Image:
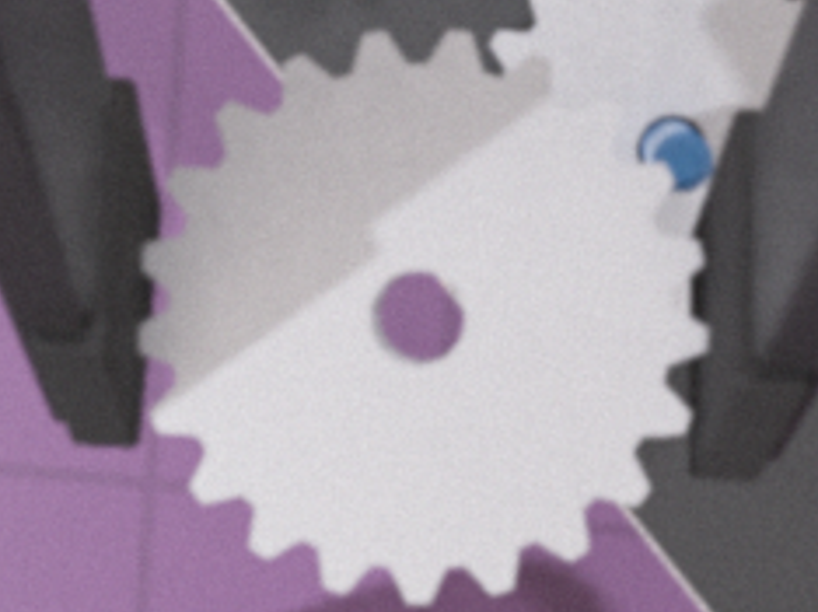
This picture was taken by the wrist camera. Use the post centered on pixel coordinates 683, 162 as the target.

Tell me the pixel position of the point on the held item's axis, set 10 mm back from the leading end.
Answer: [418, 318]
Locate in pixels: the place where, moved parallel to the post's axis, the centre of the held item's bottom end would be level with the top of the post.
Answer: [447, 273]
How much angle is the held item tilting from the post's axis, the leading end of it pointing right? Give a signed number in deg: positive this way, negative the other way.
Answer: -1
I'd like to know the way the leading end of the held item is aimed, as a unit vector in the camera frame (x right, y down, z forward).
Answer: [0.08, -0.06, 1.00]
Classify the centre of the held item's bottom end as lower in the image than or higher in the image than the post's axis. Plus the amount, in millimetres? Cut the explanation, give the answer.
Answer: 10.7 mm lower
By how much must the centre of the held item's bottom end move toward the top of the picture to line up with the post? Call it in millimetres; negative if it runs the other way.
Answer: 10.7
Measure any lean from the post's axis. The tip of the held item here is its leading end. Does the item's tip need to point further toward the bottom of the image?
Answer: No
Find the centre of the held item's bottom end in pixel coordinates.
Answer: [424, 315]
